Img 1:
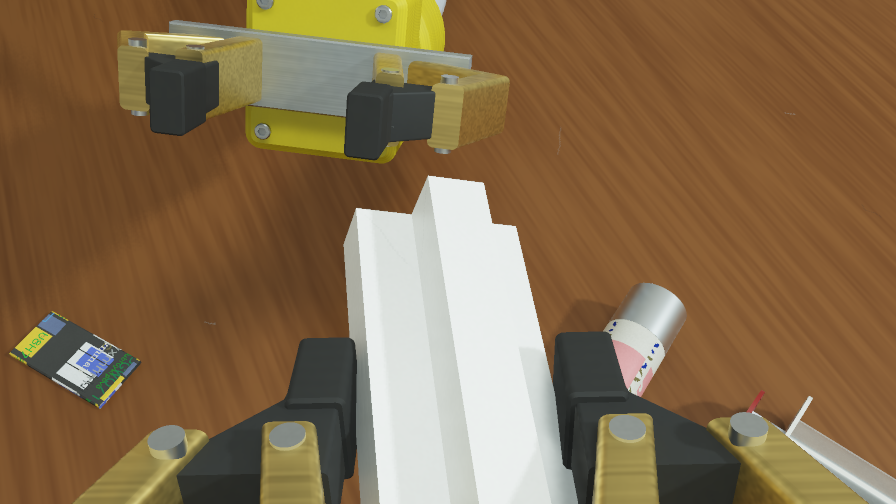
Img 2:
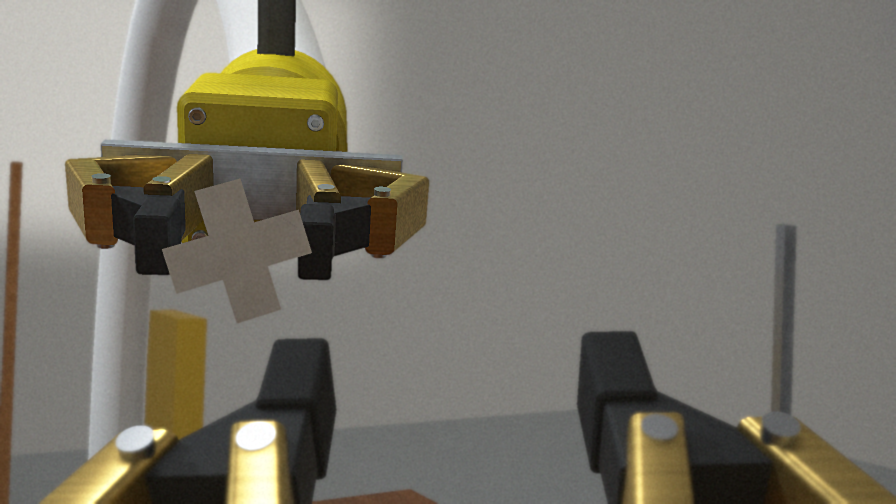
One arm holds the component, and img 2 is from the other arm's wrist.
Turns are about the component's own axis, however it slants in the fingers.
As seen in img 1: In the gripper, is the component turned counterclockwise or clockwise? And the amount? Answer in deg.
clockwise, 19 degrees
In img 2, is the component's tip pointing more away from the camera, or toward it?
toward
